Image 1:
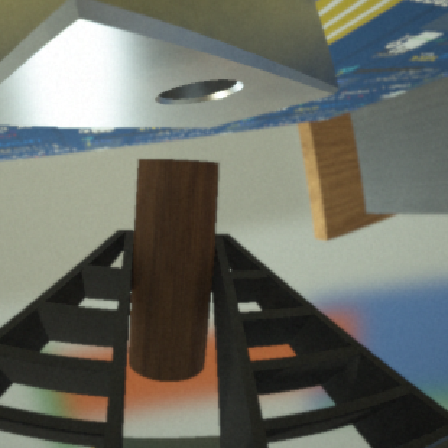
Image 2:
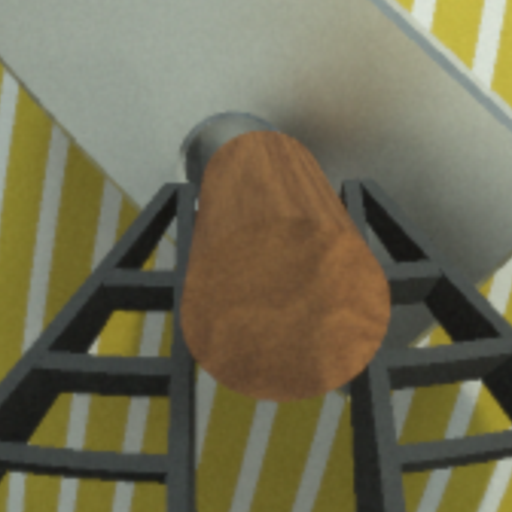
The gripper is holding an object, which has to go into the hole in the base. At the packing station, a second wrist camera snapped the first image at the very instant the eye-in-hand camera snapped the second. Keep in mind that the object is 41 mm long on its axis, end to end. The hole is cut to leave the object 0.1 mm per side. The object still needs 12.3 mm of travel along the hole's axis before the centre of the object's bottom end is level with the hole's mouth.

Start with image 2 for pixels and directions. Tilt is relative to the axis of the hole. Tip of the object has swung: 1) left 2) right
1
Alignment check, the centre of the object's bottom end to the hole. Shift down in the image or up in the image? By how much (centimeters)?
0.05 cm down
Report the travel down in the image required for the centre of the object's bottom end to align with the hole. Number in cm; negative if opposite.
0.05
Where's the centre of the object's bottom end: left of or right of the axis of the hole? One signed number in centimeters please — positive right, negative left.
0.59
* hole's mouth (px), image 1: [199, 93]
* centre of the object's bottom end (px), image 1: [178, 161]
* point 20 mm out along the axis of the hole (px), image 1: [216, 197]
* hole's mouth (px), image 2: [235, 170]
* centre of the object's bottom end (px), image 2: [262, 188]
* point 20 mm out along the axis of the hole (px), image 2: [202, 206]
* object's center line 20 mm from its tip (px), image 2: [270, 233]
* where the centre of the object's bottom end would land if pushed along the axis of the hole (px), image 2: [276, 168]
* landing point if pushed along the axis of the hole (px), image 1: [168, 98]
